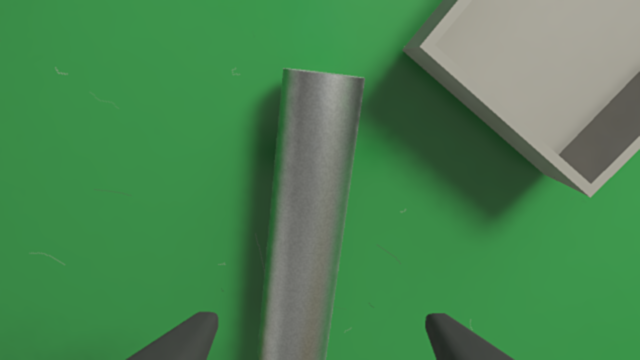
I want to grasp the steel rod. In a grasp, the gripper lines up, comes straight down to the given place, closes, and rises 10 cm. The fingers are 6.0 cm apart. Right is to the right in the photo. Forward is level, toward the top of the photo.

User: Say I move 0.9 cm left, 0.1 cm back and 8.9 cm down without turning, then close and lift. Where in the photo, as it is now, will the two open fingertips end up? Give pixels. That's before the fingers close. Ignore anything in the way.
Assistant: (242, 219) and (365, 219)

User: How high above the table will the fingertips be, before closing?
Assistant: 1.2 cm

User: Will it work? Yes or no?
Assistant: Yes

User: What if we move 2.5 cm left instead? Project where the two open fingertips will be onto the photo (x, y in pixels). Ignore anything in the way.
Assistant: (134, 320) and (340, 322)

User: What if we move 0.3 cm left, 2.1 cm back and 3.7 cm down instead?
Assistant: (236, 313) and (392, 314)

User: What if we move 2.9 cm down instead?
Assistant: (237, 273) and (406, 274)

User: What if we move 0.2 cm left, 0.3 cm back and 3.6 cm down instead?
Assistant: (235, 272) and (396, 272)

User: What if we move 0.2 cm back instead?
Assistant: (219, 326) and (425, 327)

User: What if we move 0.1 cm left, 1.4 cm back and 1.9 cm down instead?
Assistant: (229, 324) and (405, 325)

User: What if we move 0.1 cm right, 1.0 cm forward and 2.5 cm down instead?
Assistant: (236, 252) and (412, 253)
